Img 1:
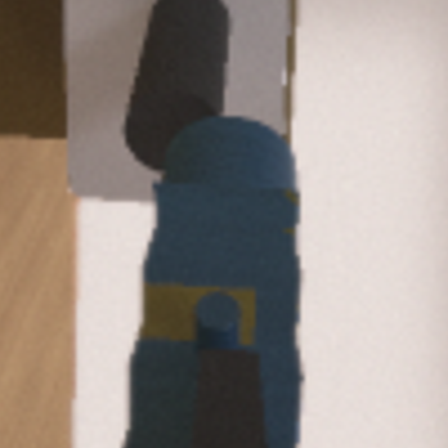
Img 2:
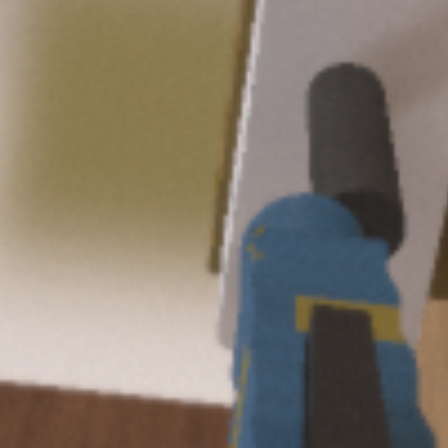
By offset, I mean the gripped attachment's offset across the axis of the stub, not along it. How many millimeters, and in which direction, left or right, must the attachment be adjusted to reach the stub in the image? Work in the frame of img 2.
8.6 mm, right
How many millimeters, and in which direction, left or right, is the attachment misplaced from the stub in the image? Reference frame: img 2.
8.6 mm, left
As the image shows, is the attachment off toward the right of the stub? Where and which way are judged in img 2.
No
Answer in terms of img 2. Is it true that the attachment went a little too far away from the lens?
No
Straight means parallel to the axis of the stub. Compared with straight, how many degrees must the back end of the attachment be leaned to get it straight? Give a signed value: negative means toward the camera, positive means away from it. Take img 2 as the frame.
+11°
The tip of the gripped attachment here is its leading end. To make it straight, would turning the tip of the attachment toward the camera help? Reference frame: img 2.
Yes
